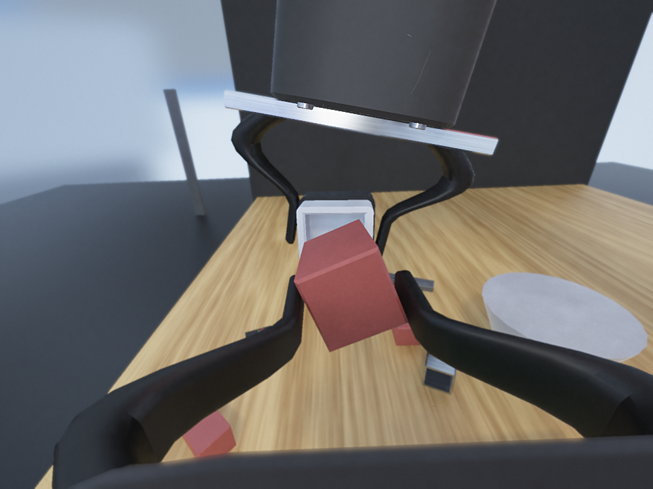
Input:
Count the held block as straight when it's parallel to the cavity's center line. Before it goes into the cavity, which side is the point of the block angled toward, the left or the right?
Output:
It's angled toward the left.
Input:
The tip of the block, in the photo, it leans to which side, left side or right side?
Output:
left
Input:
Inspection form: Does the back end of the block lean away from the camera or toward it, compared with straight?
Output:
The back end leans 6° toward the camera.
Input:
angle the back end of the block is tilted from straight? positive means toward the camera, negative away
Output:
+6°
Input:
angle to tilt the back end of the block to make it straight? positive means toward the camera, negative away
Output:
-6°
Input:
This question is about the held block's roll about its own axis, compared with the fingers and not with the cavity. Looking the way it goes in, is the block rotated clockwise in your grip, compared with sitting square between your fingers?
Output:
No
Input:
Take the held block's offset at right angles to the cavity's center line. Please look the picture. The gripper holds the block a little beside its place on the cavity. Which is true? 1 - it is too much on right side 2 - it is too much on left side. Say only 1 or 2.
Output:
1
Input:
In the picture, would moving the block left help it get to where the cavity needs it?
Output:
Yes
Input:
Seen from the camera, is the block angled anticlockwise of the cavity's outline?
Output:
Yes
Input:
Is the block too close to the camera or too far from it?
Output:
Too close
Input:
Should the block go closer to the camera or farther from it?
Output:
Farther
